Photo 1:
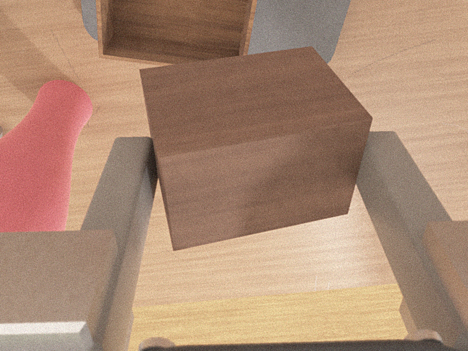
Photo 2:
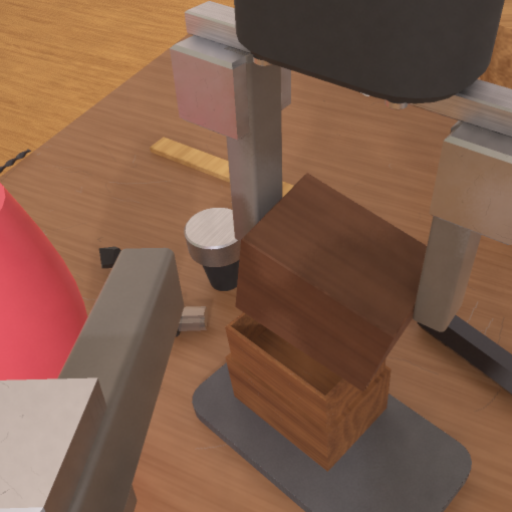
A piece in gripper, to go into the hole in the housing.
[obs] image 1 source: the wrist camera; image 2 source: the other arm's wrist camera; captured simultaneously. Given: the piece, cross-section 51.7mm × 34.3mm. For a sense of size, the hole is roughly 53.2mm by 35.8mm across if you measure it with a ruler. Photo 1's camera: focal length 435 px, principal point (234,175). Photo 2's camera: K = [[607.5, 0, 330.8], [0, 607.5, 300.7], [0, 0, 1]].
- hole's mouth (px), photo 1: (175,18)
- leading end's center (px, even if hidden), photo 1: (229,105)
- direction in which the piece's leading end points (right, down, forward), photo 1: [-0.26, -0.66, 0.71]
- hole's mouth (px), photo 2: (305,332)
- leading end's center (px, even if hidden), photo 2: (325,314)
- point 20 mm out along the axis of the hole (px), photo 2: (303,301)
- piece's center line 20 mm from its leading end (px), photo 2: (335,283)
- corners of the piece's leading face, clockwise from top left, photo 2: (292,246), (409,320), (362,390), (237,307)
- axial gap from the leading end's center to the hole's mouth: 38 mm
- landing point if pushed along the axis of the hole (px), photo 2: (326,376)
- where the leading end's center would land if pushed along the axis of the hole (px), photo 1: (228,53)
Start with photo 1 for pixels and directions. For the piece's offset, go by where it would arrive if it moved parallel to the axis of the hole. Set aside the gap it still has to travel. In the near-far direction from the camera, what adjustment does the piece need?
Move it nearer the camera.
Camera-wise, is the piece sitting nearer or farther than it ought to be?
farther
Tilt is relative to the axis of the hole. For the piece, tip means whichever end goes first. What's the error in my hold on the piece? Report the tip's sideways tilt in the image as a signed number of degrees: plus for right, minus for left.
-15°
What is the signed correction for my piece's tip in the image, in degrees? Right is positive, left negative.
15°
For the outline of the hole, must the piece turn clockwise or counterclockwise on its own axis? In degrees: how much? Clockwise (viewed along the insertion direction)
9° clockwise
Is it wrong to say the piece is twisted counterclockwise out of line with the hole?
No
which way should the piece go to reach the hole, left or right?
left
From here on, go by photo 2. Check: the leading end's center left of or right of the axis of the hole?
right
